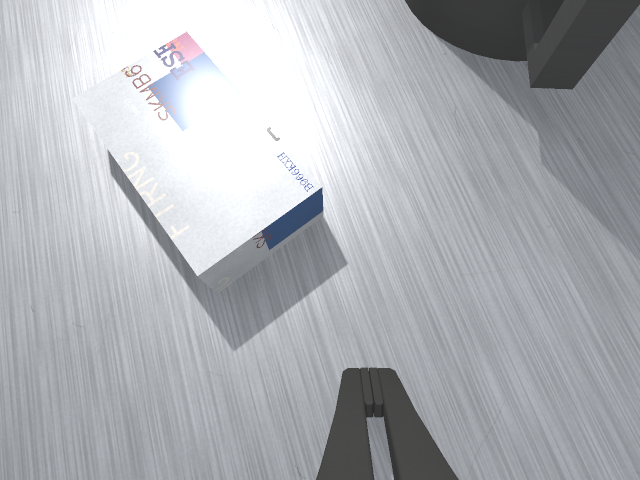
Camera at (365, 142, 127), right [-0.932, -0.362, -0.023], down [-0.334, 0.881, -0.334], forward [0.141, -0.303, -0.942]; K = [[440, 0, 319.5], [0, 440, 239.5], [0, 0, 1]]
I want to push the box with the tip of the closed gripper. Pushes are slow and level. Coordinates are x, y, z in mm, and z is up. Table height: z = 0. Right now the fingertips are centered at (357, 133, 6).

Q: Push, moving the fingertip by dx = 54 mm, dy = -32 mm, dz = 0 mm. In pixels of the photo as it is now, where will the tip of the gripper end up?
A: (235, 202)

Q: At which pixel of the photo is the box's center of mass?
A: (201, 159)

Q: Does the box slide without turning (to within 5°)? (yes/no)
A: yes

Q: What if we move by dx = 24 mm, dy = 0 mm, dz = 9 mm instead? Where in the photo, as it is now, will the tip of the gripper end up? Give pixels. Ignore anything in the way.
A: (279, 335)

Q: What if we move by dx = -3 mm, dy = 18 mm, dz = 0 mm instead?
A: (356, 451)
